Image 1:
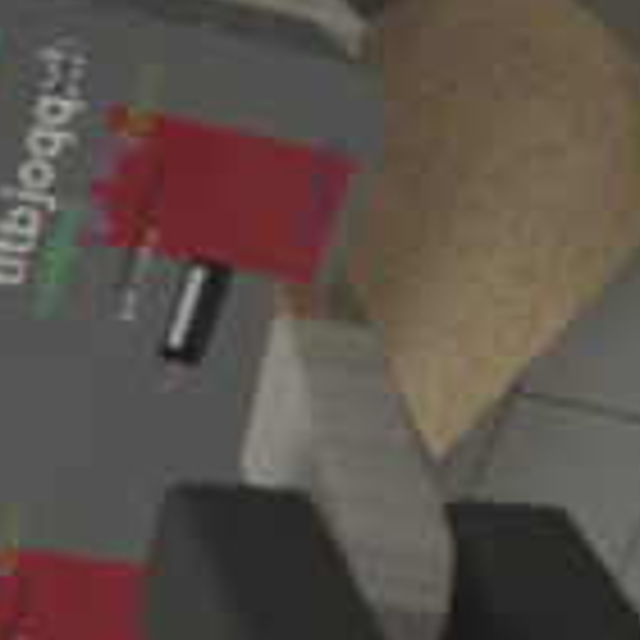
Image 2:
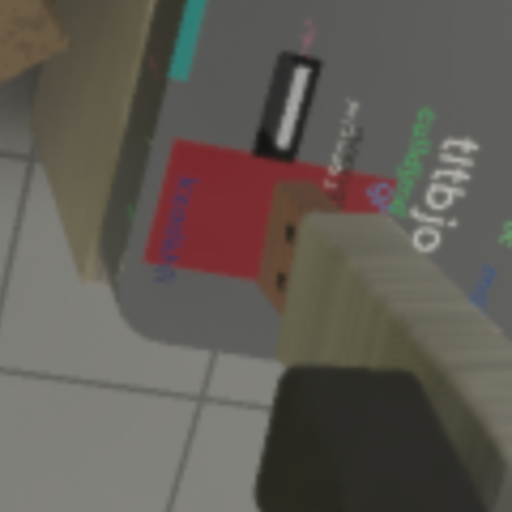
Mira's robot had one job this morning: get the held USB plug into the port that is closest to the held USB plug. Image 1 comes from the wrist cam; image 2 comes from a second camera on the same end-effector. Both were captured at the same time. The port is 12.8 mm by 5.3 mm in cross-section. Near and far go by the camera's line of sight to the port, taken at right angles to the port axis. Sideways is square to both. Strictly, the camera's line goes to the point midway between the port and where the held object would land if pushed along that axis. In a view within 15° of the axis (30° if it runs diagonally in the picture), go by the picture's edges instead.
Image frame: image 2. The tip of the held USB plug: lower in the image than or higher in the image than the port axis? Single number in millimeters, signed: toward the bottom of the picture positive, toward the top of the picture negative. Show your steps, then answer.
Tip at [284, 233], port at [286, 108]
Gap along the axis ≈ 18.3 mm
Pushed straight in, it lands at [245, 169]
Its miss has a component of 62.7 px toward the bottom of the picture
Scale that way ≈ 8.36 px/mm
Offset = 62.7 / 8.36 = 7.5 mm
Answer: 7.5
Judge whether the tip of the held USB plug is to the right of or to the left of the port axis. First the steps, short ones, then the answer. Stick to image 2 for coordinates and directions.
Tip at [284, 233], port at [286, 108]
Gap along the axis ≈ 18.3 mm
Pushed straight in, it lands at [245, 169]
Its miss has a component of 35.3 px to the left
Scale that way ≈ 8.57 px/mm
Offset = 35.3 / 8.57 = 4.1 mm
Answer: left
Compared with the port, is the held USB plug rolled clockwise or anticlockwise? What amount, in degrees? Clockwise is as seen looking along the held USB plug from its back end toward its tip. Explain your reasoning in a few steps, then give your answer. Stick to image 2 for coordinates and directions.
Across its tip, its midline runs from [275, 285] to [294, 180]
Matched to the port, that would run from [269, 285] to [300, 181]
So it's rolled about 6° anticlockwise
Answer: anticlockwise, 6°
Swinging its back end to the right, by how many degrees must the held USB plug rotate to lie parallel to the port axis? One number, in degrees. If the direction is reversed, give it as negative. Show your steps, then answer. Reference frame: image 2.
Tip at [284, 233]
30 mm back along its center line: [406, 376]
If it were straight, that would be at [366, 370]
The difference has a component of 42.7 px to the right
At about 10.57 px/mm, that's 42.7 / 10.57 = 4.0 mm
Its back end leans asin(4.0 / 30) = 8° that way, so its tip points to the left
Answer: -8
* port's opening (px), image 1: [195, 312]
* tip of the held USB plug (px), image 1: [288, 335]
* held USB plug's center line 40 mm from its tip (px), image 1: [357, 569]
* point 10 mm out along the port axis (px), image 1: [217, 358]
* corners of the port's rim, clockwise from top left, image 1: [190, 256], [236, 265], [201, 366], [156, 358]
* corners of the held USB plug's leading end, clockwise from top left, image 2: [274, 180], [314, 181], [294, 286], [255, 285]
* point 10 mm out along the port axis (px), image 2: [310, 139]
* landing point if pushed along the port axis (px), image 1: [242, 251]
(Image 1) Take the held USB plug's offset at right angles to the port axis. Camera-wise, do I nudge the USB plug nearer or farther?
farther
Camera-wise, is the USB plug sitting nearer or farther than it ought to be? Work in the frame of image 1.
nearer
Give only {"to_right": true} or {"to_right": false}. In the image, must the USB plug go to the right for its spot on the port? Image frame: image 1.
{"to_right": false}
